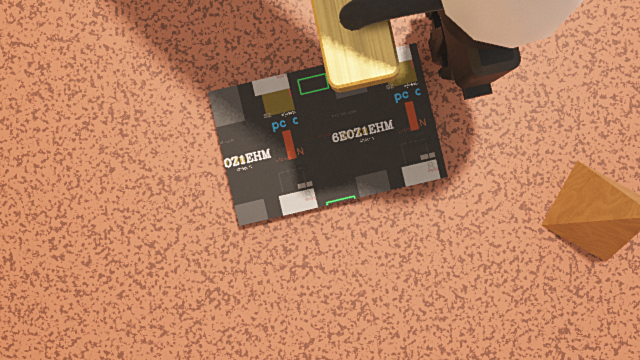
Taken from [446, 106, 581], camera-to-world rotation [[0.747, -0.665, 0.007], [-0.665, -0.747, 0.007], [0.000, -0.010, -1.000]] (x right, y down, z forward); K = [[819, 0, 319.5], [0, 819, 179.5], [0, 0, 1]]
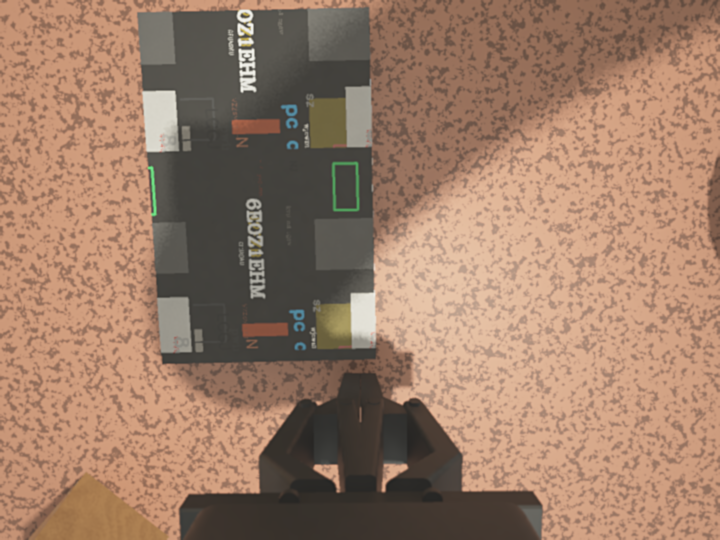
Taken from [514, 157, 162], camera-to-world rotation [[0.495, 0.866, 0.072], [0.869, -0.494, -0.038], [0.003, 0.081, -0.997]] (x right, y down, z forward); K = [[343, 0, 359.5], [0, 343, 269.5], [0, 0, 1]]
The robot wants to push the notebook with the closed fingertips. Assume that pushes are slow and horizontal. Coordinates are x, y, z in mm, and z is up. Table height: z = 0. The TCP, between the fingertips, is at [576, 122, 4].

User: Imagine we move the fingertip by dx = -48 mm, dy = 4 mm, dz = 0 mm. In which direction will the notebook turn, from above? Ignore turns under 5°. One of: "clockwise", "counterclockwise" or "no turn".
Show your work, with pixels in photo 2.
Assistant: The push goes from [360, 392] to [316, 302].
In photo 2, it goes mostly up.
The center of mass is at [265, 195].
The push's line passes through the center of mass.
Pushing up, through the center of mass, slides it with almost no turn.
Answer: no turn
